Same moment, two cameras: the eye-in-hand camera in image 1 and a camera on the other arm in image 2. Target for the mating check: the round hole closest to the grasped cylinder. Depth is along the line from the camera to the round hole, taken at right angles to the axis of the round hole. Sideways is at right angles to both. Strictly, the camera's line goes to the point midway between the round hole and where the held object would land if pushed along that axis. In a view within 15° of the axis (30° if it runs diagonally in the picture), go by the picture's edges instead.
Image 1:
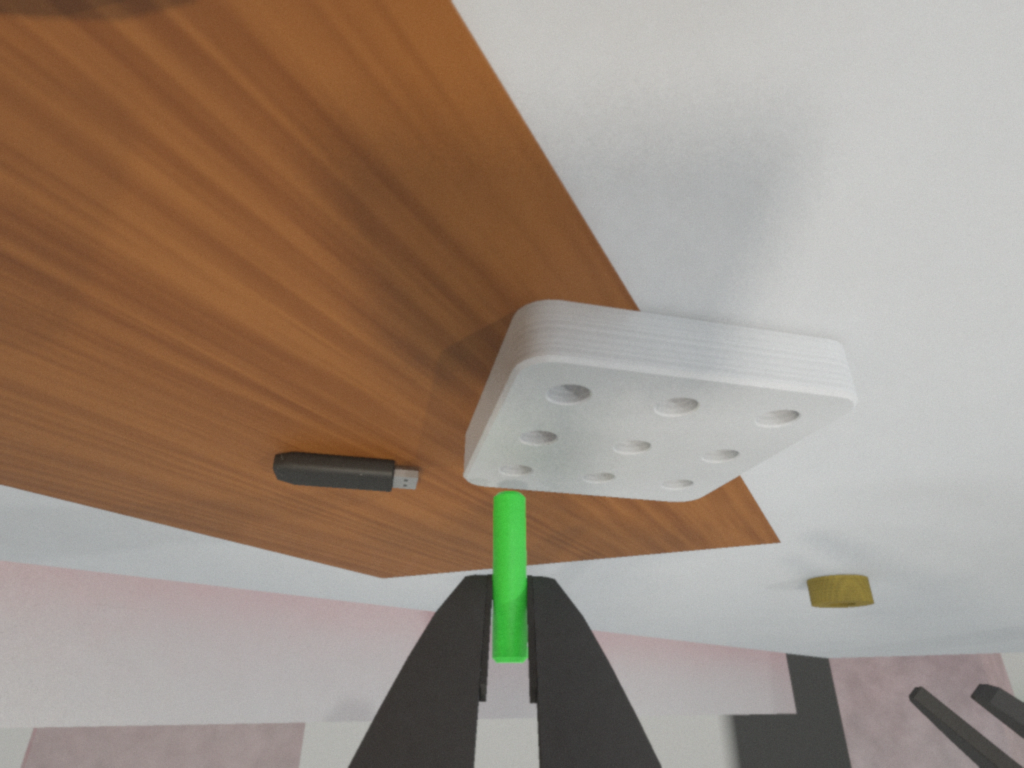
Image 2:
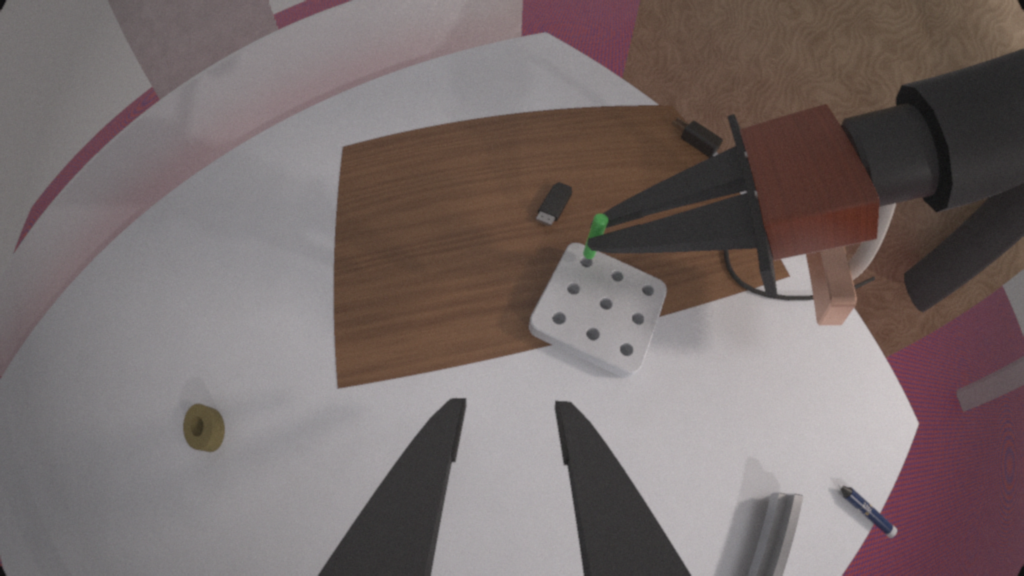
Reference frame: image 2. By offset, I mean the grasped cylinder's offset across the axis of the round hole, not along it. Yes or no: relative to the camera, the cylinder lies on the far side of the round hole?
Yes
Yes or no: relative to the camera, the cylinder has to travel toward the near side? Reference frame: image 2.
Yes
